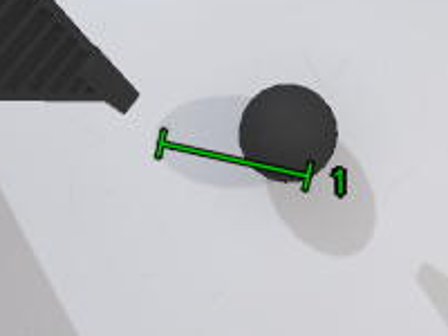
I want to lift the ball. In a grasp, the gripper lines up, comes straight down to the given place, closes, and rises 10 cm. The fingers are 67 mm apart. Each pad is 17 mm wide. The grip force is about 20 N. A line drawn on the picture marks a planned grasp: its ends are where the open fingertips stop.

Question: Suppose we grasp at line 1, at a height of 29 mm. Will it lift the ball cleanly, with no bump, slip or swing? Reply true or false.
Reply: false
